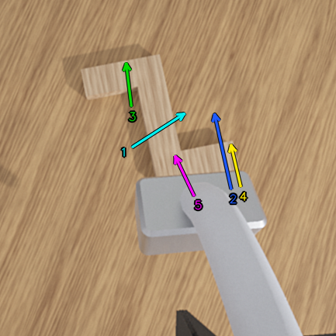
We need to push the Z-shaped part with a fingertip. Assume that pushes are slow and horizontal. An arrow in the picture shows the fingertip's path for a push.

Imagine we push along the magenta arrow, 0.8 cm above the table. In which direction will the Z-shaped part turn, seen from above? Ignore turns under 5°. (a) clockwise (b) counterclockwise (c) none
c
